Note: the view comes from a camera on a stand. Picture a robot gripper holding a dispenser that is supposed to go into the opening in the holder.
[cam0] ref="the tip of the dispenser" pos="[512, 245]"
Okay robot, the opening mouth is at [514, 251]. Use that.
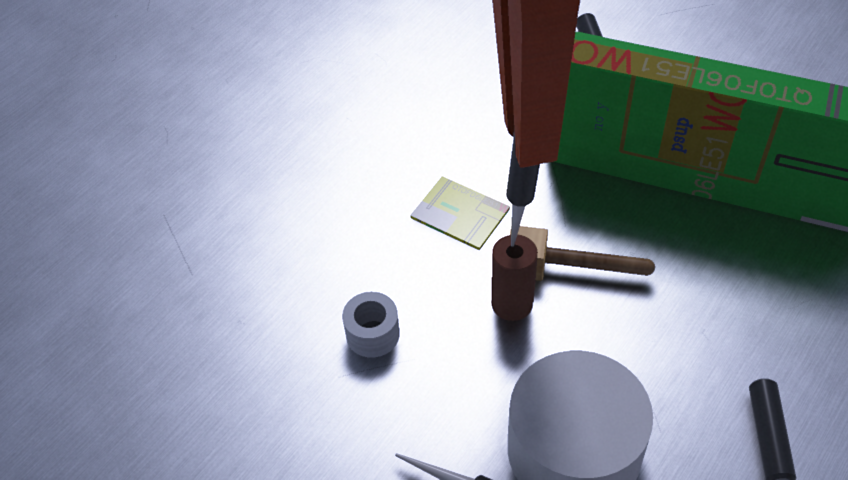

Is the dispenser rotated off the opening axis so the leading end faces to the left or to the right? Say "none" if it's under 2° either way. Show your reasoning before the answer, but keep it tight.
Leading end at [512, 245]
30 mm back along its center line: [520, 192]
If it were straight, that would be at [515, 188]
The difference has a component of 5.5 px to the right
At about 3.14 px/mm, that's 5.5 / 3.14 = 1.8 mm
Its rear end leans asin(1.8 / 30) = 3° that way, so its leading end points to the left
So: Left
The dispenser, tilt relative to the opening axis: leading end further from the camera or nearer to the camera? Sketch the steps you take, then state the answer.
Leading end at [512, 245]
30 mm back along its center line: [520, 192]
If it were straight, that would be at [515, 188]
The difference has a component of 3.5 px nearer to the camera
At about 2.37 px/mm, that's 3.5 / 2.37 = 1.5 mm
Its rear end leans asin(1.5 / 30) = 3° that way, so its leading end points further from the camera
So: Further
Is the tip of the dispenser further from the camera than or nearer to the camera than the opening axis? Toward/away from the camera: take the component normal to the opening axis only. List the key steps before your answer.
Leading end at [512, 245], opening at [514, 251]
Gap along the axis ≈ 0.2 mm
Pushed straight in, it lands at [512, 245]
Its miss has a component of 5.9 px further from the camera
Scale that way ≈ 2.31 px/mm
Offset = 5.9 / 2.31 = 2.6 mm
So: Further
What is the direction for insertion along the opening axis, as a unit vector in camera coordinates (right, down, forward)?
[0.04, 0.61, 0.79]
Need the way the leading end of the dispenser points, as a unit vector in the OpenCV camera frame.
[-0.01, 0.57, 0.82]
